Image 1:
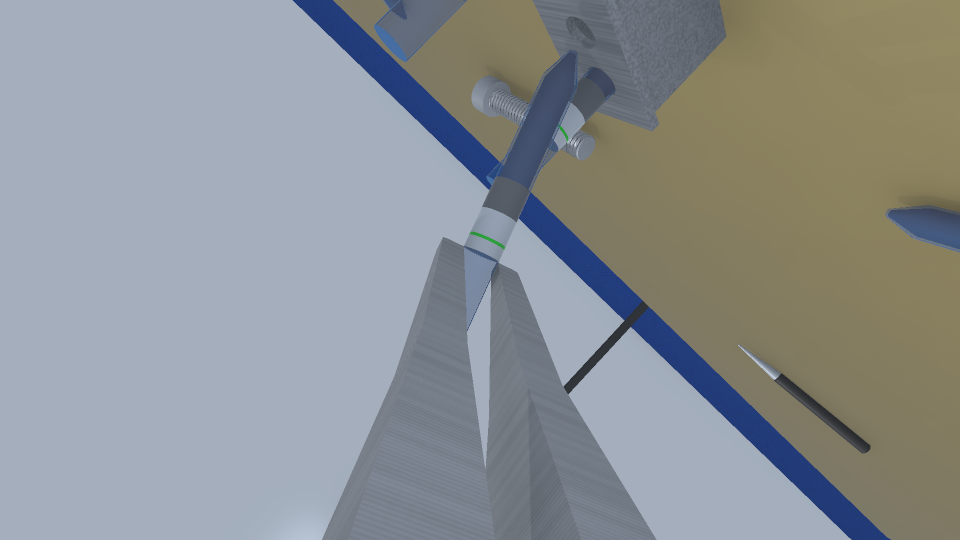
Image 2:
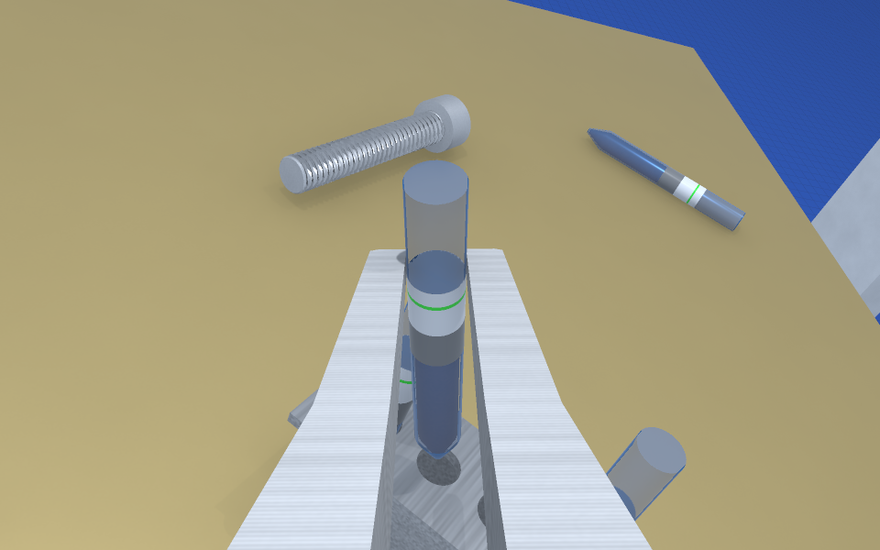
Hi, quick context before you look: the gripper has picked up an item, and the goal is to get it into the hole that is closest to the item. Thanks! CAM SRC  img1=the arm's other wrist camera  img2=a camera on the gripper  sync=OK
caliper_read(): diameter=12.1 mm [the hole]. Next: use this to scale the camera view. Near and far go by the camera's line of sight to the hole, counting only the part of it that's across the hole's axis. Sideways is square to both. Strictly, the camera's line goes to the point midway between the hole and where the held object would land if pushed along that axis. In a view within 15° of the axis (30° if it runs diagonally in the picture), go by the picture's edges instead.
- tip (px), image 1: (573, 52)
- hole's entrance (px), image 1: (580, 32)
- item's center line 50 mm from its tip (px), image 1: (506, 198)
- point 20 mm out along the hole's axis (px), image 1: (536, 78)
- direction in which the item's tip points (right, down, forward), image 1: [0.41, -0.91, 0.08]
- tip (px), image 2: (437, 454)
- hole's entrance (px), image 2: (438, 465)
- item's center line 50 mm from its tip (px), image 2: (436, 332)
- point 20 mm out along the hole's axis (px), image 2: (464, 420)
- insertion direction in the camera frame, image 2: [-0.31, 0.70, 0.65]
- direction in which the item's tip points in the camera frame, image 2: [0.00, 0.67, 0.74]
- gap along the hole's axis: 6.7 mm
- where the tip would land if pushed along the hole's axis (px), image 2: (429, 468)
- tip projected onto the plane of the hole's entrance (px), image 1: (587, 37)
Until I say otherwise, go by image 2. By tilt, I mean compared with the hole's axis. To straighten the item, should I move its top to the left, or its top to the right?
Top to the right
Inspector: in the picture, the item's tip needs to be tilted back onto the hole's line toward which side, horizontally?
Left
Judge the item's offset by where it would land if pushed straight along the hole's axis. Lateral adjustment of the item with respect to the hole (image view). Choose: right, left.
Right
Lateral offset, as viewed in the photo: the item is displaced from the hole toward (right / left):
Left
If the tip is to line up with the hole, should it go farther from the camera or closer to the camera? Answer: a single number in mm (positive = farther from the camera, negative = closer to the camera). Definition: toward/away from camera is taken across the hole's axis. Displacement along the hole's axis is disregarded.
+2.5
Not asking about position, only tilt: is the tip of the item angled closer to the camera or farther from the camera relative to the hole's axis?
farther
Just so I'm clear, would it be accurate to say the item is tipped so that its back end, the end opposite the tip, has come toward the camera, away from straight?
Yes
